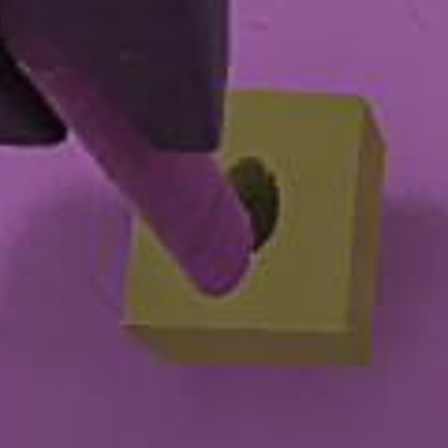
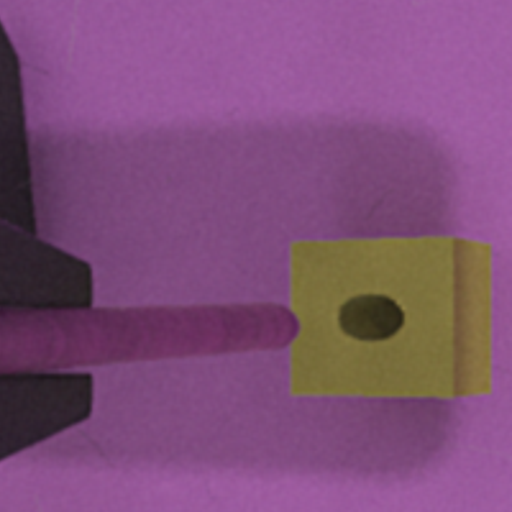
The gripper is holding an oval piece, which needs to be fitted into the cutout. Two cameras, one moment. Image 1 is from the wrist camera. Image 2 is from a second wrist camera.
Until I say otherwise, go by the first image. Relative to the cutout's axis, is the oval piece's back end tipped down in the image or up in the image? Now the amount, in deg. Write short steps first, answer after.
Tip at [218, 246]
20 mm back along its center line: [148, 144]
If it were straight, that would be at [134, 138]
The difference has a component of 5.6 px down in the image
At about 13.95 px/mm, that's 5.6 / 13.95 = 0.4 mm
Its back end leans asin(0.4 / 20) = 1° that way, so its tip points up in the image
=> 1 degree down
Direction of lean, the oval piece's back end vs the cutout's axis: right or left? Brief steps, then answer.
Tip at [218, 246]
20 mm back along its center line: [148, 144]
If it were straight, that would be at [134, 138]
The difference has a component of 14.2 px right
At about 15.09 px/mm, that's 14.2 / 15.09 = 0.9 mm
Its back end leans asin(0.9 / 20) = 3° that way, so its tip points left
=> Right
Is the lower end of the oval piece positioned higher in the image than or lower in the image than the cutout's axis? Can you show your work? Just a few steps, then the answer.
Tip at [218, 246], cutout at [244, 207]
Gap along the axis ≈ 9.7 mm
Pushed straight in, it lands at [250, 287]
Its miss has a component of 80.7 px down in the image
Scale that way ≈ 11.17 px/mm
Offset = 80.7 / 11.17 = 7.2 mm
=> Lower
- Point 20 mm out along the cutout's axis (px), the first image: [172, 102]
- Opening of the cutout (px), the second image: [370, 317]
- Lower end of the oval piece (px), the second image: [267, 326]
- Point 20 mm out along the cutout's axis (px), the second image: [266, 313]
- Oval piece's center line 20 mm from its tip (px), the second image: [137, 333]
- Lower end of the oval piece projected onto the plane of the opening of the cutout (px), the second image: [317, 327]
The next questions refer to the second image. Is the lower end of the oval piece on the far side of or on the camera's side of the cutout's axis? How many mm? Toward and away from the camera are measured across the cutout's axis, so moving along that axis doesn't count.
7.2 mm to the far side
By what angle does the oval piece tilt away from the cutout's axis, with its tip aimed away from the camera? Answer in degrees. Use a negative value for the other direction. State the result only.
-1
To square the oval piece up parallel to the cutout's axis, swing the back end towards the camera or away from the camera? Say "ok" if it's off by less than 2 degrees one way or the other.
ok
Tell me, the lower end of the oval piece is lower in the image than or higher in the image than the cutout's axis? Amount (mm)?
1.3 mm lower
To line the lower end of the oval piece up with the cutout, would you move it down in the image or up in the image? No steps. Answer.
Up
